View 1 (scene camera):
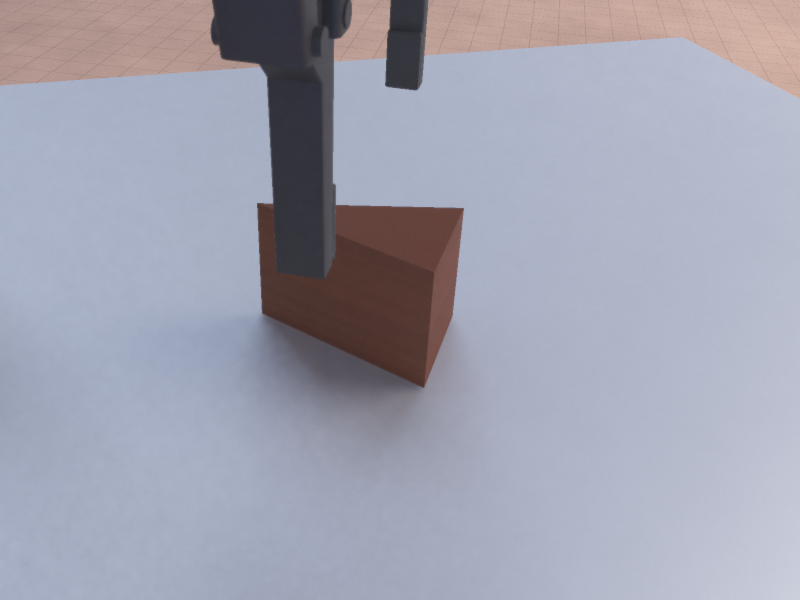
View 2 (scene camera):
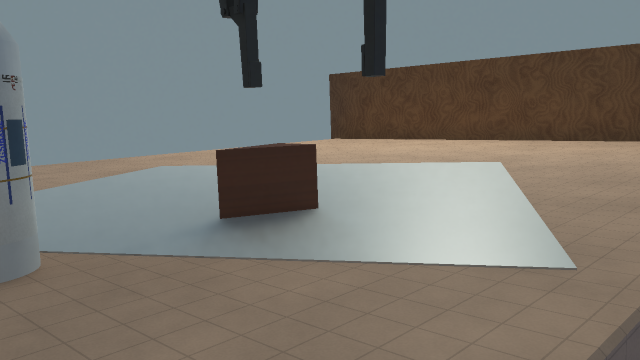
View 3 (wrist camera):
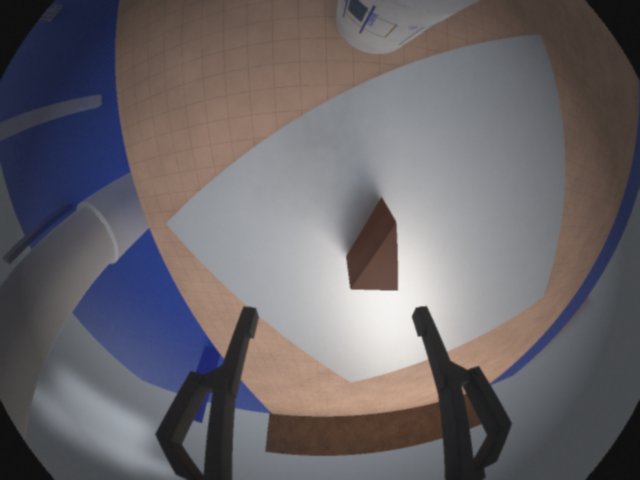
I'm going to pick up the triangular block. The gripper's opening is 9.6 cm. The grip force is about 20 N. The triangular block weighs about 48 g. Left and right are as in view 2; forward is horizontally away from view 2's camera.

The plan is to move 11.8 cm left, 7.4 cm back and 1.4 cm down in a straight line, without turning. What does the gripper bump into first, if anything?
Nothing
